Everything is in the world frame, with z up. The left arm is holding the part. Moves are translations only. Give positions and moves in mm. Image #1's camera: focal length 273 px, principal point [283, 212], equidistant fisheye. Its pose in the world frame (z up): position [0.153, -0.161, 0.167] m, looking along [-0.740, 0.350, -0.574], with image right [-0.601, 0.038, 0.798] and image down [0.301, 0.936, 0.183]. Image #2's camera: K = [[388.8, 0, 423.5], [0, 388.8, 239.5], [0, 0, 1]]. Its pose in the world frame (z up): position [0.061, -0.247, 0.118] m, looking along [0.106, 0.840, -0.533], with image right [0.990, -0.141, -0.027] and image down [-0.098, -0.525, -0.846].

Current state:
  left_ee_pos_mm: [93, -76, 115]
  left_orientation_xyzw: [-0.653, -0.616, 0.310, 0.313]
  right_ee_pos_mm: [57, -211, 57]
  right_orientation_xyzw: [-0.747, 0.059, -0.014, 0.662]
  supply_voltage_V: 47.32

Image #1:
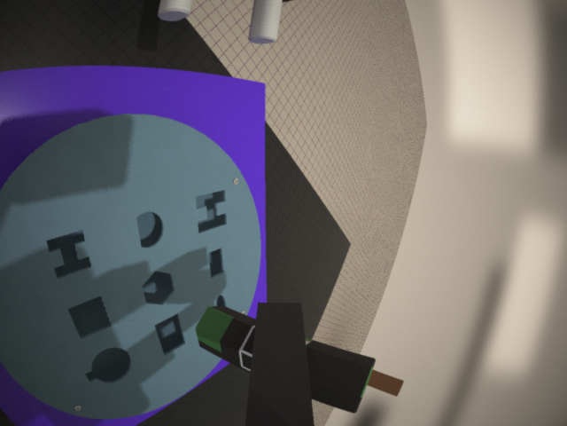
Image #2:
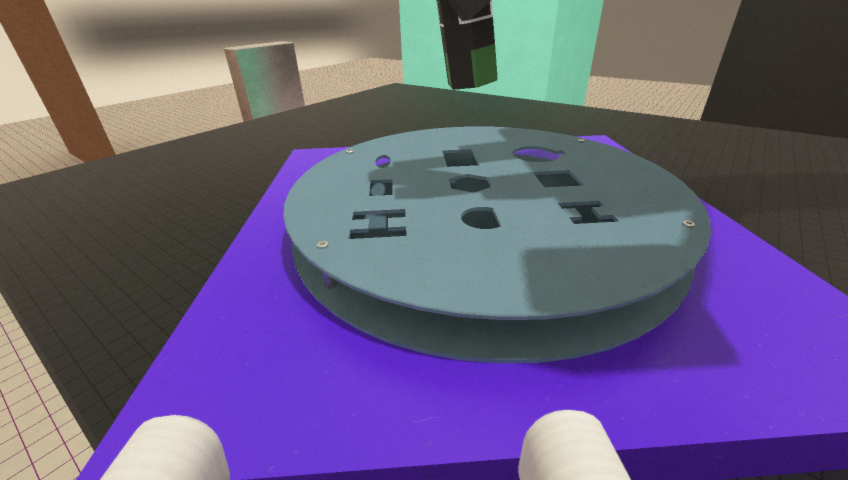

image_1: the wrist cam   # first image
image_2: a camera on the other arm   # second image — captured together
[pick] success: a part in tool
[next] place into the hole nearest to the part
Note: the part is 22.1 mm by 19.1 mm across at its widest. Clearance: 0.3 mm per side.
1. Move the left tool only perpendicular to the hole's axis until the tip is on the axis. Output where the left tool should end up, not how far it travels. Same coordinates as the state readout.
[94, -76, 115]
